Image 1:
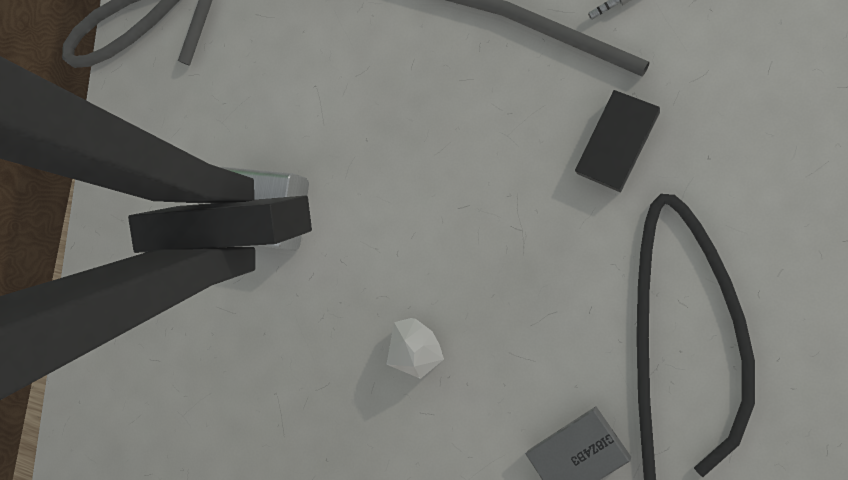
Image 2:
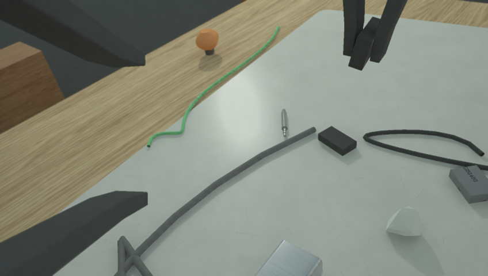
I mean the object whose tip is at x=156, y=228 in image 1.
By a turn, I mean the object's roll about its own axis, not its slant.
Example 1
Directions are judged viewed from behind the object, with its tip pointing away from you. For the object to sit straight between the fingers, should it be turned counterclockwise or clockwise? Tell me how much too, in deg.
7.6° clockwise

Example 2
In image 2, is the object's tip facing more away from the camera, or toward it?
toward

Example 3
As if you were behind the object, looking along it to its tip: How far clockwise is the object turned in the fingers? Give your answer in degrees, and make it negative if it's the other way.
-7.6

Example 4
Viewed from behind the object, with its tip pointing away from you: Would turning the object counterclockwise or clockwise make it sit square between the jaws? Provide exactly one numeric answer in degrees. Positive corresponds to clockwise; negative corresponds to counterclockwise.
7.6

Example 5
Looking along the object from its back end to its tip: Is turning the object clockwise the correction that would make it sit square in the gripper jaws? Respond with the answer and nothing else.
yes
